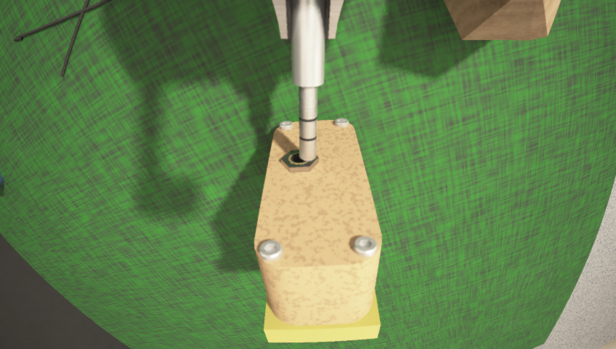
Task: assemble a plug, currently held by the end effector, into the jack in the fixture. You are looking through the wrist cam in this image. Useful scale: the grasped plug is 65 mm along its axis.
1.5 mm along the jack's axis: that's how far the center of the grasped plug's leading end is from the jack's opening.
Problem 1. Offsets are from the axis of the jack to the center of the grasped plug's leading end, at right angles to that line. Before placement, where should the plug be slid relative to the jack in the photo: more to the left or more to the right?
It should be slid more to the left.
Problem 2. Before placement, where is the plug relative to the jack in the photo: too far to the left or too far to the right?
It's too far to the right.
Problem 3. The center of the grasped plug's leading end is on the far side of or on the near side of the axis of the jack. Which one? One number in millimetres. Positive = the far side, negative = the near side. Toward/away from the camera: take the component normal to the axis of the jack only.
-2.8
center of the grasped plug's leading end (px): (308, 158)
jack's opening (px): (299, 158)
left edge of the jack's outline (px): (290, 158)
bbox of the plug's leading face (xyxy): [302, 155, 313, 161]
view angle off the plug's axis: 58°
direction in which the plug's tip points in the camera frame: [0.00, 0.82, 0.57]
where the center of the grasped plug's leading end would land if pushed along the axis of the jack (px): (308, 161)
